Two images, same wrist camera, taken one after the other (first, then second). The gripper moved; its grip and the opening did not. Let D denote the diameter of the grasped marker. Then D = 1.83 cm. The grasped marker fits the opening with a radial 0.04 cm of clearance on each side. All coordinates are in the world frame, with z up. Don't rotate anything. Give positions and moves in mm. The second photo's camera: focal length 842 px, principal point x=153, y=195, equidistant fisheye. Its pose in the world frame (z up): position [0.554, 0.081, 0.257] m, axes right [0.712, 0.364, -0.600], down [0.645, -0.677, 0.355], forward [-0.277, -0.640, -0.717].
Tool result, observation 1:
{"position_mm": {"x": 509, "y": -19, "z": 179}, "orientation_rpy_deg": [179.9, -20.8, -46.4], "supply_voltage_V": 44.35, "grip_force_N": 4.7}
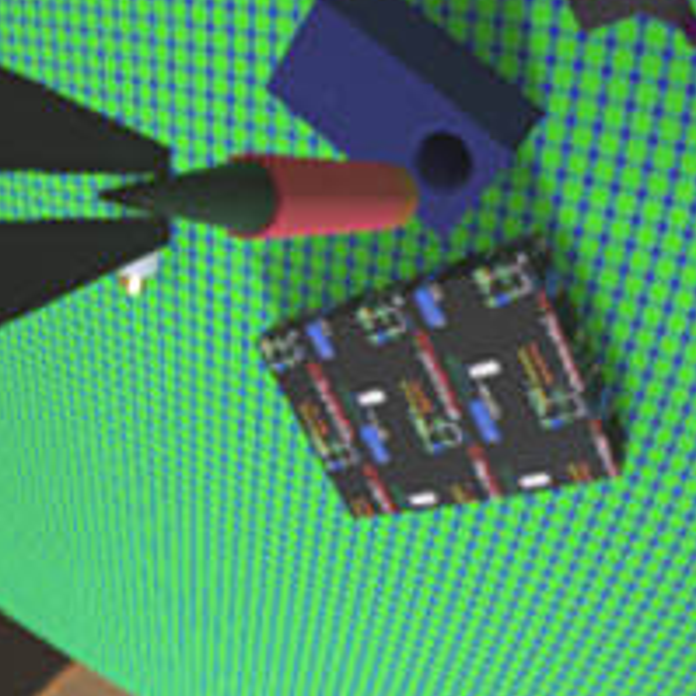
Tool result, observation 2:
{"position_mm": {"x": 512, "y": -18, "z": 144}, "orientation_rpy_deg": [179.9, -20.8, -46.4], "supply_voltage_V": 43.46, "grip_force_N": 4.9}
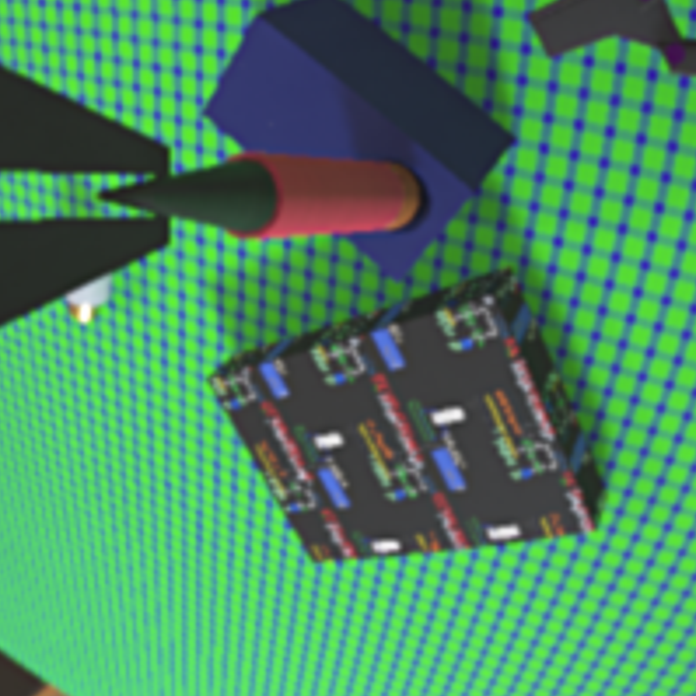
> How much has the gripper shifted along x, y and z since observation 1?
{"x": 3, "y": 1, "z": -35}
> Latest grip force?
4.9 N
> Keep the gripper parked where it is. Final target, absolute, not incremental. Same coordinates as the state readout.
{"x": 512, "y": -18, "z": 144}
